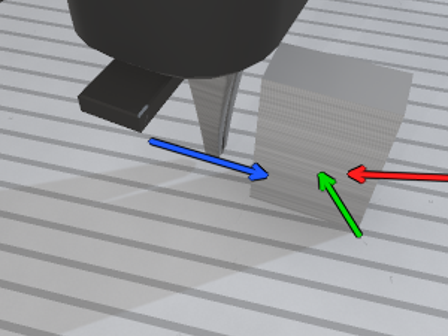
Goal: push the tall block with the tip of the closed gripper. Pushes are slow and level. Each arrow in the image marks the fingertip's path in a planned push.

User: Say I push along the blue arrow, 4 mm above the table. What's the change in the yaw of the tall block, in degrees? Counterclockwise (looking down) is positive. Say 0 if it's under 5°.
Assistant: 0
